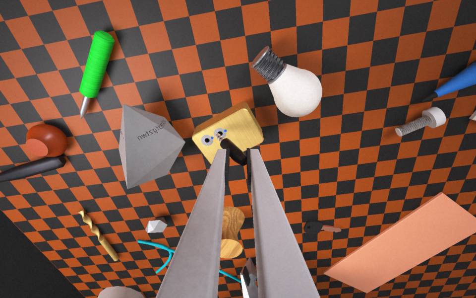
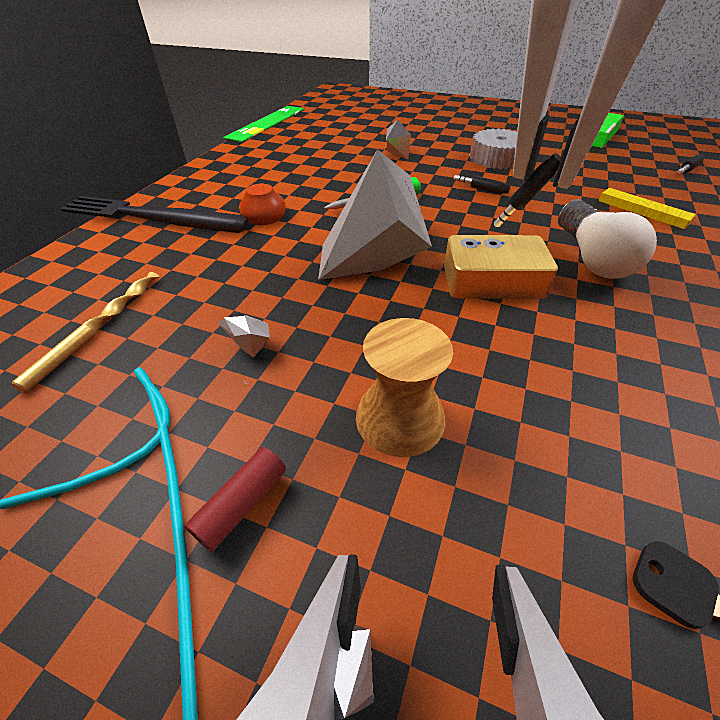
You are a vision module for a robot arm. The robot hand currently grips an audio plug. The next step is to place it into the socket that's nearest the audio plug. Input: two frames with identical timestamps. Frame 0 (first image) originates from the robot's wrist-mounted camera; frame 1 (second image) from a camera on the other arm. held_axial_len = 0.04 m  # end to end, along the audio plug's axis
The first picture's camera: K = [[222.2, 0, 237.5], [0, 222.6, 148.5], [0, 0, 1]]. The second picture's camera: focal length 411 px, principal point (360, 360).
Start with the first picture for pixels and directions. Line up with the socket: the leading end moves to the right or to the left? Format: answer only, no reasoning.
right
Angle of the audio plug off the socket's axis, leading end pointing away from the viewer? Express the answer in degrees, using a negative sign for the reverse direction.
6.5
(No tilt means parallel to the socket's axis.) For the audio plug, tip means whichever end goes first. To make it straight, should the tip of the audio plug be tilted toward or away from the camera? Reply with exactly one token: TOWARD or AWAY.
TOWARD
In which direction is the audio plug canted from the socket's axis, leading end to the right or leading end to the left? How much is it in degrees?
26.7° left
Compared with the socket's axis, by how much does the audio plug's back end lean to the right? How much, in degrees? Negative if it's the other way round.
26.7
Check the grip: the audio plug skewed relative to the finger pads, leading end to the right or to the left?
left
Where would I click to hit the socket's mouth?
(220, 133)
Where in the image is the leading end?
(217, 135)
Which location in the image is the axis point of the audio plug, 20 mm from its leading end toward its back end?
(229, 147)
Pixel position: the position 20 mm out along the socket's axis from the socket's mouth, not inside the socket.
(218, 146)
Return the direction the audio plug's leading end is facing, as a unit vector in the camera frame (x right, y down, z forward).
[-0.46, -0.43, 0.77]
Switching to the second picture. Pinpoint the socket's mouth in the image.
(493, 243)
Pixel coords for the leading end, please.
(496, 225)
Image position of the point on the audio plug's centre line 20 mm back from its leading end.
(524, 194)
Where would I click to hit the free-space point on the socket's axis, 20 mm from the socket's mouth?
(502, 205)
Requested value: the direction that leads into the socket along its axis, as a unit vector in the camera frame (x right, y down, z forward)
[0.01, 0.69, 0.73]
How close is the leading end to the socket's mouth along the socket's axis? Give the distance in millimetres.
8.4 mm
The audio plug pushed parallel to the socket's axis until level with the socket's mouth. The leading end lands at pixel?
(492, 240)
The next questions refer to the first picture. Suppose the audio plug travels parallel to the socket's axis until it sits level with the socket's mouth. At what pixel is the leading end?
(218, 130)
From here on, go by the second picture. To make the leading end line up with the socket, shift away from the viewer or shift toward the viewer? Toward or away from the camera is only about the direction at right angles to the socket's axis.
toward
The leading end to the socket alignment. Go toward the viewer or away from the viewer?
toward
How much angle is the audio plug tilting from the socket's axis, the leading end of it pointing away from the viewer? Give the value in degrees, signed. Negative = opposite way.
4.9
